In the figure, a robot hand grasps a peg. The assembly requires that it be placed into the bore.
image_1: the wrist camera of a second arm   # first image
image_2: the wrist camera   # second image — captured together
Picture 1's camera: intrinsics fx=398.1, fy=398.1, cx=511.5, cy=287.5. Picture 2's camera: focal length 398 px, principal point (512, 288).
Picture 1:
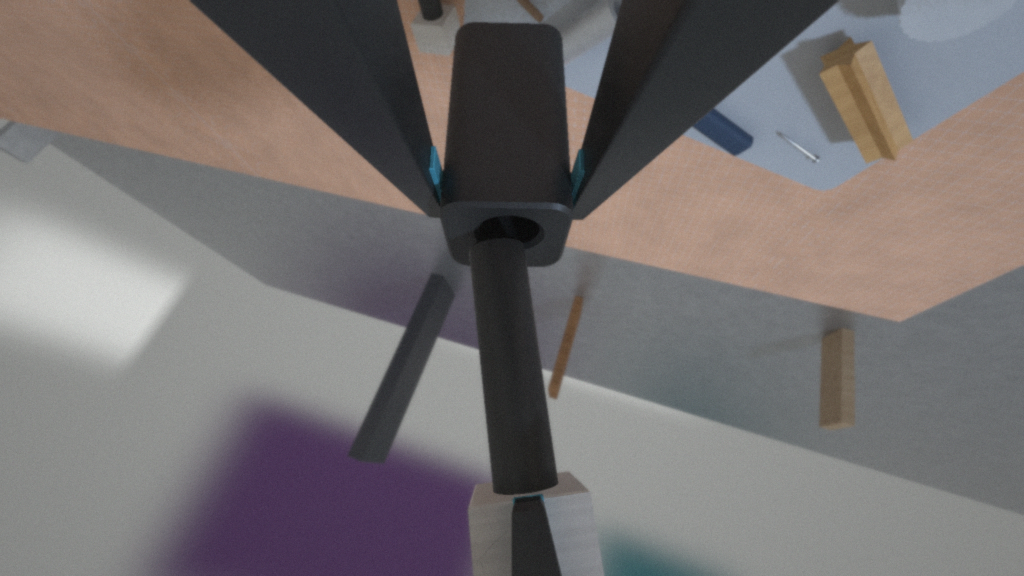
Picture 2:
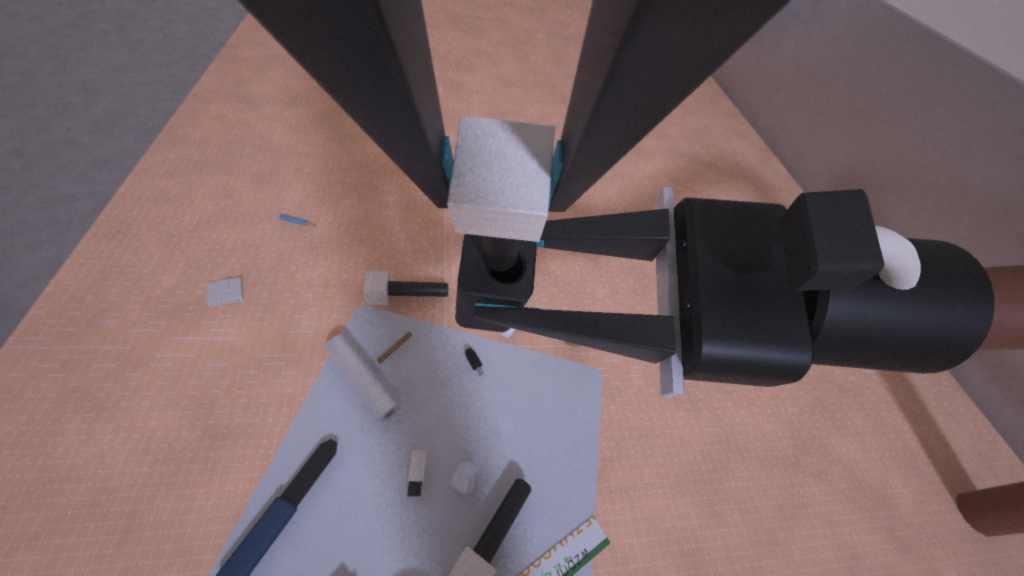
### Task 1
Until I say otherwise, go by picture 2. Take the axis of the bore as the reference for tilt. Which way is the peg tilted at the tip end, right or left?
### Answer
Right

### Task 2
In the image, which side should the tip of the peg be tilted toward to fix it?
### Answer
Left

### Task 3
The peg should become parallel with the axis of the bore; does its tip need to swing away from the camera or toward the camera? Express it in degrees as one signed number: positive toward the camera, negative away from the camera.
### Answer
+8.7

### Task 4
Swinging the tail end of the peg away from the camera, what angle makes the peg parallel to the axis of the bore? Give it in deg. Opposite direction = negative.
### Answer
+8.7

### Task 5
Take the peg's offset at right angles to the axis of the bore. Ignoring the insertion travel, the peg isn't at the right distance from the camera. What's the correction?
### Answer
Bring it closer to the camera.

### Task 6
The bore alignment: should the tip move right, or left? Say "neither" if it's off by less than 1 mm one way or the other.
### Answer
Right

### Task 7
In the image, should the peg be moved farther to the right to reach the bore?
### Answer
Yes
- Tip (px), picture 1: (496, 244)
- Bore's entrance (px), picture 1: (509, 234)
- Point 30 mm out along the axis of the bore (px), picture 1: (508, 325)
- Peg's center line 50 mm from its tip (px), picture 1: (515, 403)
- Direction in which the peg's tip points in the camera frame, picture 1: [-0.12, -0.95, 0.28]
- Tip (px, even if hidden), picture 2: (500, 255)
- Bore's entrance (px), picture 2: (506, 265)
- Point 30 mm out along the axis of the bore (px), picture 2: (515, 241)
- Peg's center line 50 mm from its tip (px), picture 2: (501, 221)
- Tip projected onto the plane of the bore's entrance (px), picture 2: (500, 256)
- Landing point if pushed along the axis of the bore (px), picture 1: (496, 240)

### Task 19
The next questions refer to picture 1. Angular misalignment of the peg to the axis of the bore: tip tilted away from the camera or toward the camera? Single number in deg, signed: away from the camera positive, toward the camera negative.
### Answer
-5.8
